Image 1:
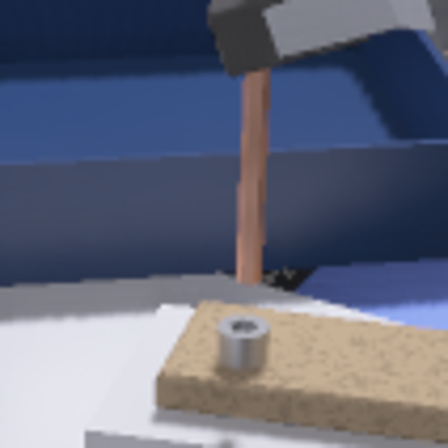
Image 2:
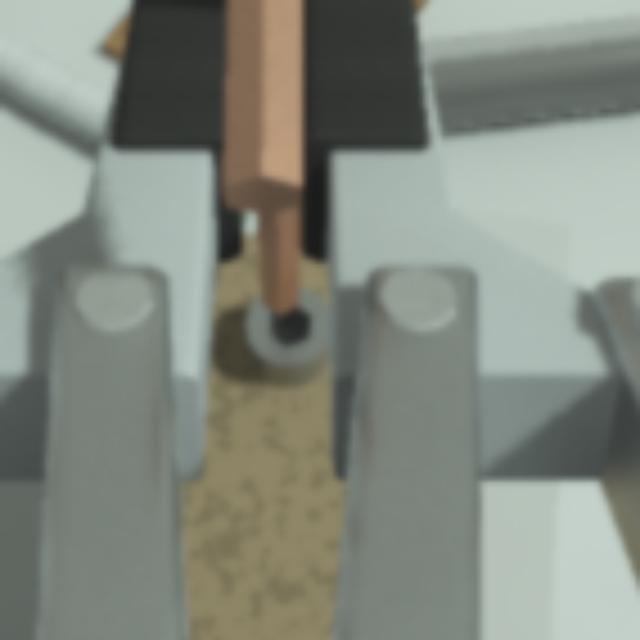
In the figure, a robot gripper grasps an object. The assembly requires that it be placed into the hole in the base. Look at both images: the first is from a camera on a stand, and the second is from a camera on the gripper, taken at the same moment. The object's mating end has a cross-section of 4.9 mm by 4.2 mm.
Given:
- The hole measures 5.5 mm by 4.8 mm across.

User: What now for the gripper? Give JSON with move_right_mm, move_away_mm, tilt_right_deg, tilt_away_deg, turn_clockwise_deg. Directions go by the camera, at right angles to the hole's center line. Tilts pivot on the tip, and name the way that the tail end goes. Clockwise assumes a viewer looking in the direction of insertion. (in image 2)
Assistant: {"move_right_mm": 1.0, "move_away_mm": 0.9, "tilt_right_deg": 0, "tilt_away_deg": 1, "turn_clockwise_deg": 8}
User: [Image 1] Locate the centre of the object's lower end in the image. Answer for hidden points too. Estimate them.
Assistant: (248, 280)
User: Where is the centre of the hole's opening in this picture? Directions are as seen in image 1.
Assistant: (243, 326)
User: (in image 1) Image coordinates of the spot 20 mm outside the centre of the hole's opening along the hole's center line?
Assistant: (245, 231)
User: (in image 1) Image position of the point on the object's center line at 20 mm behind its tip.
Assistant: (252, 184)
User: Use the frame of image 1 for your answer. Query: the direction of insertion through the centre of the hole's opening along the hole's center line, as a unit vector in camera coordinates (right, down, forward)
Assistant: [-0.05, 0.89, 0.46]
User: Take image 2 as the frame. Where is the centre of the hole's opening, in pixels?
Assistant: (289, 324)
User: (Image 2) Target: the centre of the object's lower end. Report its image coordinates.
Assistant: (280, 294)
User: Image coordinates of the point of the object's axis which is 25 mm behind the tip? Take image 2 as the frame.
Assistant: (278, 193)
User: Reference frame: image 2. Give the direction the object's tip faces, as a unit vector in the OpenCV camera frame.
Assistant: [0.00, 0.55, 0.84]
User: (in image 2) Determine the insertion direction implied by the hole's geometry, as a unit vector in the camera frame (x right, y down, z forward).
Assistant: [0.00, 0.57, 0.82]
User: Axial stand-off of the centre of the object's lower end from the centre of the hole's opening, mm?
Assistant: 10.3 mm
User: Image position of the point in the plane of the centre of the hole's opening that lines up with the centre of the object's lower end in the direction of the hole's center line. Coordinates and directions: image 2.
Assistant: (281, 332)
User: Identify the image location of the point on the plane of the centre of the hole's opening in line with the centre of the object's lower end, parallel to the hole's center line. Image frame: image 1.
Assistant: (247, 328)
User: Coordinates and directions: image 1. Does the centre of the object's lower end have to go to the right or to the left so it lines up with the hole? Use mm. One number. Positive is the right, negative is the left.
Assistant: -0.8
